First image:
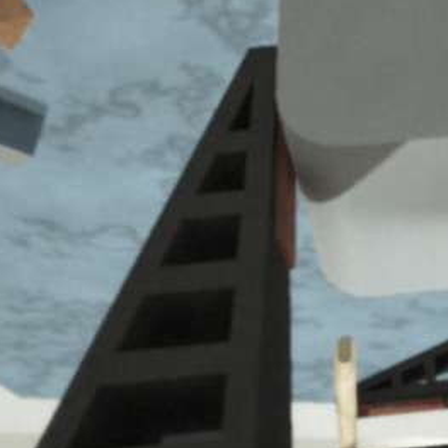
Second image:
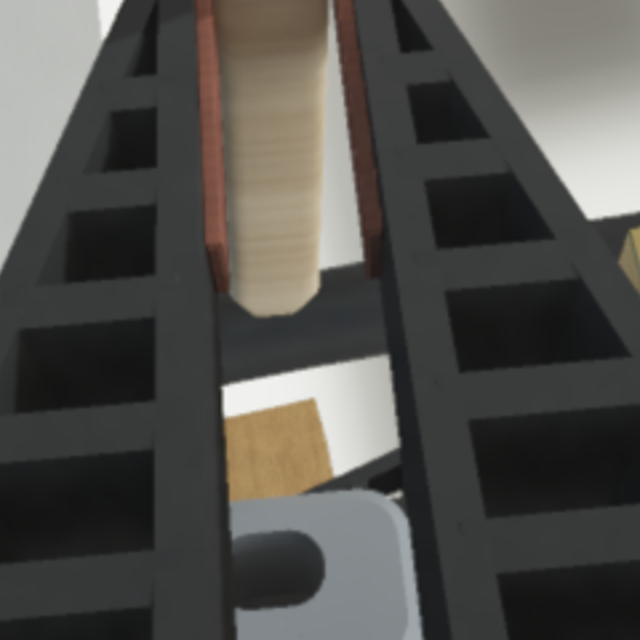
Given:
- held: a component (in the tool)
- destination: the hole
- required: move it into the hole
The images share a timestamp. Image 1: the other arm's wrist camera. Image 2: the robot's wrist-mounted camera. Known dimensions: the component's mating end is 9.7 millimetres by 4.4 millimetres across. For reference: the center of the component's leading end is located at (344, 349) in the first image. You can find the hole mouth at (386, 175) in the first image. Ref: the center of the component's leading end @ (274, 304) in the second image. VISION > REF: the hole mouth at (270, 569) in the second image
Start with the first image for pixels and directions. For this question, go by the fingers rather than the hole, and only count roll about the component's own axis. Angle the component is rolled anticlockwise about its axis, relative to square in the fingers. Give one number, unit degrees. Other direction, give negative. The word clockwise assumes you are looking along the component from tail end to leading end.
2
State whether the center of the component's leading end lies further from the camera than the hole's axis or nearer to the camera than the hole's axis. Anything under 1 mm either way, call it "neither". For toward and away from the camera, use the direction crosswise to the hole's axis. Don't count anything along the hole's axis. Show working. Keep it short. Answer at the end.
The first image: leading end at (344, 349), hole at (386, 175)
The second image: leading end at (274, 304), hole at (270, 569)
Let g be the gap along the axis, d the offset away from the first image's camera, and s the offset to the right in the first image
s ≈ -12.8 mm
In the first image it looks 34.4 mm out along the axis: 0.53 g - 0.84 d - 0.08 s = 34.4
In the second image it looks 6.3 mm across the axis (right is positive): -0.96 d - 0.27 s = 6.3
Solving: g = 58.3 mm, d = -3.0 mm
Answer: nearer
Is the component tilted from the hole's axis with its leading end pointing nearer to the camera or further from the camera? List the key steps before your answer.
Leading end at (344, 349)
50 mm back along its center line: (348, 435)
If it were straight, that would be at (364, 422)
The difference has a component of 9.2 px nearer to the camera
At about 4.14 px/mm, that's 9.2 / 4.14 = 2.2 mm
Its tail end leans asin(2.2 / 50) = 3° that way, so its leading end points further from the camera
Answer: further
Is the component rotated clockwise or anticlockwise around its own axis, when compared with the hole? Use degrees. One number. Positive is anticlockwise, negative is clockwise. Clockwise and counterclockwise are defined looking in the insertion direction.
2
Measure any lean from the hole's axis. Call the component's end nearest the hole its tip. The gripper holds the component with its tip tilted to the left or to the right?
The tip is tilted to the right.
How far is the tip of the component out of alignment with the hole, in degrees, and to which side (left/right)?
5 degrees, right
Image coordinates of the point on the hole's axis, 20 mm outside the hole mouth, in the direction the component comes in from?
(393, 236)
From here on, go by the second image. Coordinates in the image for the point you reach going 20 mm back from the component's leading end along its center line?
(273, 200)
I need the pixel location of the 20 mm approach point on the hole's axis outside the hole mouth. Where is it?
(261, 526)
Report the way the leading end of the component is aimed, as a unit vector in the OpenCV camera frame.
[-0.01, 0.69, 0.73]
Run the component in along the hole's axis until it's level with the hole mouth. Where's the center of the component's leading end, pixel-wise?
(295, 477)
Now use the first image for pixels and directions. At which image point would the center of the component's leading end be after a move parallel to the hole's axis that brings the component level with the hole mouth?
(307, 208)
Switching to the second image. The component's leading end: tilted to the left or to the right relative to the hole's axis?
left
